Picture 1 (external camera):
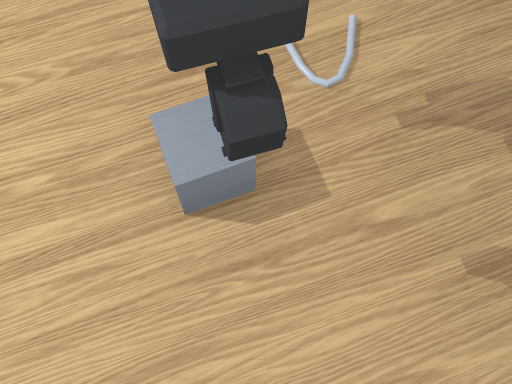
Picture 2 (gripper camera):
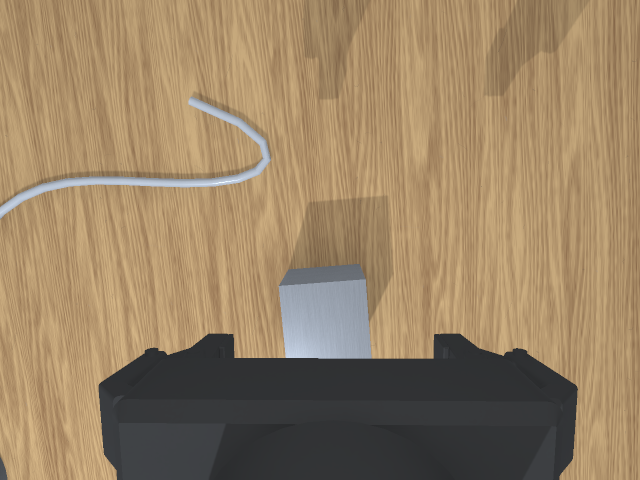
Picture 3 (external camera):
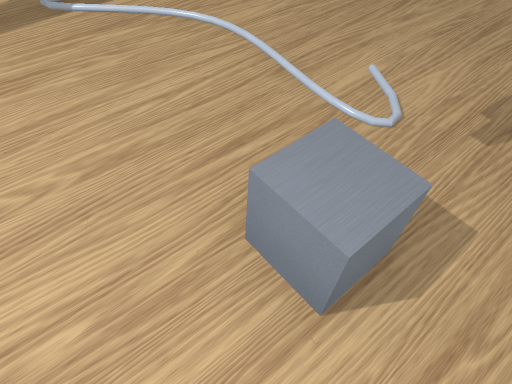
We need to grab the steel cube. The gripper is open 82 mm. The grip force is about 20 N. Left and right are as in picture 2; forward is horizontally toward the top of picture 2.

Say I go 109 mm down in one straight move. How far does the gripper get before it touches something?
All the way
